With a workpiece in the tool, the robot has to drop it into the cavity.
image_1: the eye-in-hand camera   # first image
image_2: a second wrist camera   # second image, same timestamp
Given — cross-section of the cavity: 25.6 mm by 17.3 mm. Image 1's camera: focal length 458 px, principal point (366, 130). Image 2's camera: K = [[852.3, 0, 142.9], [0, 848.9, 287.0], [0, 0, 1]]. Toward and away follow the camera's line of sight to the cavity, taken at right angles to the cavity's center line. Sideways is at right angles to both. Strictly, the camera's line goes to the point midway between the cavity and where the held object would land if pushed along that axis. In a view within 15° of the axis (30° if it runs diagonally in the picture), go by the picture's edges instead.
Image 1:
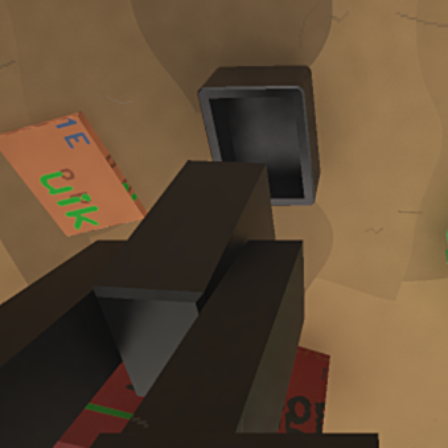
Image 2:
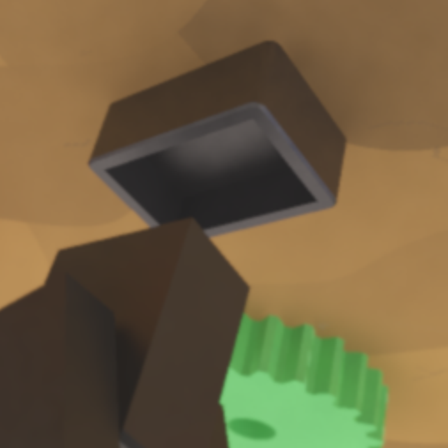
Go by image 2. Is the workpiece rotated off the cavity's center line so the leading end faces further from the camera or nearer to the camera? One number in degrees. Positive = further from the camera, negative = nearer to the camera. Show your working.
If it were straight, the workpiece would be seen about 57° from end-on
It's seen about 55° from end-on
Its tail end leans 57 - 55 = 2° nearer to the camera, so its leading end points further from the camera
Final answer: 2
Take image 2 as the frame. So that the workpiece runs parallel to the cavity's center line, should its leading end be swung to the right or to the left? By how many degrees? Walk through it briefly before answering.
Leading end at (153, 262)
10 mm back along its center line: (132, 323)
If it were straight, that would be at (135, 325)
The difference has a component of 3.0 px to the left
At about 7.74 px/mm, that's 3.0 / 7.74 = 0.4 mm
Its tail end leans asin(0.4 / 10) = 2° that way, so its leading end points to the right
Final answer: 2 deg left
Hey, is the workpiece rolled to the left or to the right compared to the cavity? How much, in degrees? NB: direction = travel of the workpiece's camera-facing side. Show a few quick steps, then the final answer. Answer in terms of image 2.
Across its leading end, its midline runs from (126, 233) to (179, 290)
Matched to the cavity, that would run from (125, 233) to (180, 290)
So it's rolled about 2° to the right
Final answer: 2 deg right
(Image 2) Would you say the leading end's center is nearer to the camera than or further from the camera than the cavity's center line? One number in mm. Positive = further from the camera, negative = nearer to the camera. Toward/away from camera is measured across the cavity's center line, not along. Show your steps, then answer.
Image 2: leading end at (153, 262), cavity at (208, 185)
Image 1: leading end at (237, 208), cavity at (259, 151)
Let g be the gap along the axis, d the offset away from image 2's camera, and s the offset to the right in image 2
s ≈ -4.4 mm
In image 2 it looks 12.0 mm out along the axis: 0.78 g + 0.63 d + 0.01 s = 12.0
In image 1 it looks 0.4 mm across the axis (right is positive): 0.95 d + 0.31 s = 0.4
Solving: g = 13.9 mm, d = 1.9 mm
Final answer: 1.9
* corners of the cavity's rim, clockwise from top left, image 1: (208, 98), (293, 96), (304, 198), (229, 199)
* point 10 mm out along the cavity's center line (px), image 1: (248, 178)
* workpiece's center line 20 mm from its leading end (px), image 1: (196, 289)
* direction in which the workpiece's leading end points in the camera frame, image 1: [0.07, -0.49, 0.87]
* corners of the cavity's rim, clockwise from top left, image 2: (103, 169), (252, 119), (318, 201), (172, 238)
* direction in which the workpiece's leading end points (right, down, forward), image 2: [0.28, -0.79, 0.54]
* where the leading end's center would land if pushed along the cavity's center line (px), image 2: (176, 184)
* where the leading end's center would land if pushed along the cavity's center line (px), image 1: (254, 168)
